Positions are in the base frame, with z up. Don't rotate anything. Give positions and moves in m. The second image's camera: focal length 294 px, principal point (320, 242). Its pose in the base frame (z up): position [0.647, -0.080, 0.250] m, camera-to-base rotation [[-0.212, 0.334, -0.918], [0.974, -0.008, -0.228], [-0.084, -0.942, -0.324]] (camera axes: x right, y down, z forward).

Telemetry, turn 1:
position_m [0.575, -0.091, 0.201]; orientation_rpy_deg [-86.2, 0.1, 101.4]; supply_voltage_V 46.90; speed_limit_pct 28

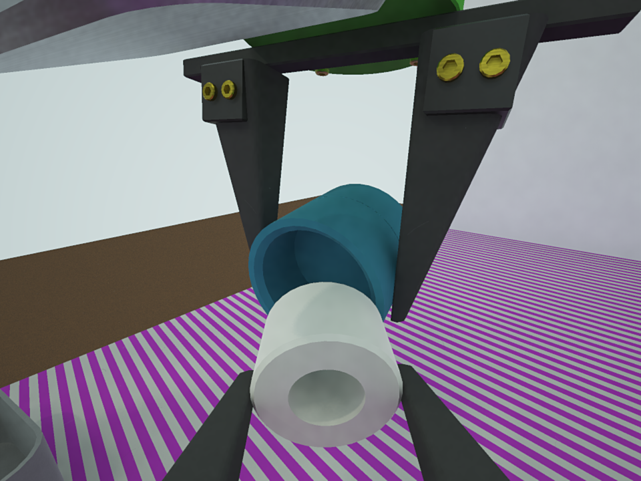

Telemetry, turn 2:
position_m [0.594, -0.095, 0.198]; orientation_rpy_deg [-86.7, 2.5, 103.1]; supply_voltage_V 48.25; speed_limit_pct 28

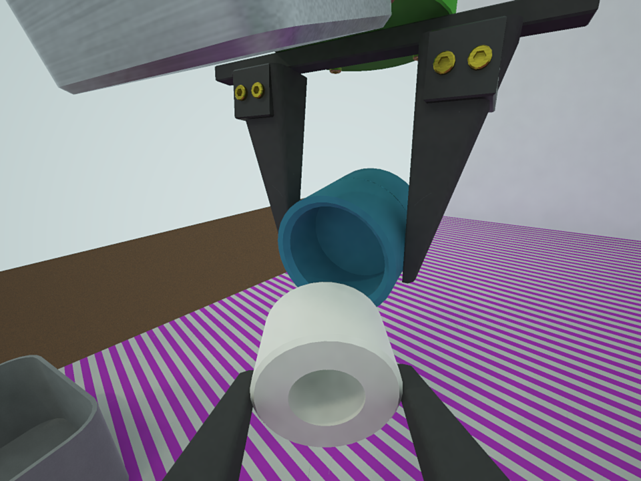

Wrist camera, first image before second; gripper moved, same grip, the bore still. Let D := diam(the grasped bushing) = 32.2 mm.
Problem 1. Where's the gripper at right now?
[0.594, -0.095, 0.198]
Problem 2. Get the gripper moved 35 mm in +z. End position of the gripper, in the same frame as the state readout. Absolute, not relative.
[0.594, -0.095, 0.233]
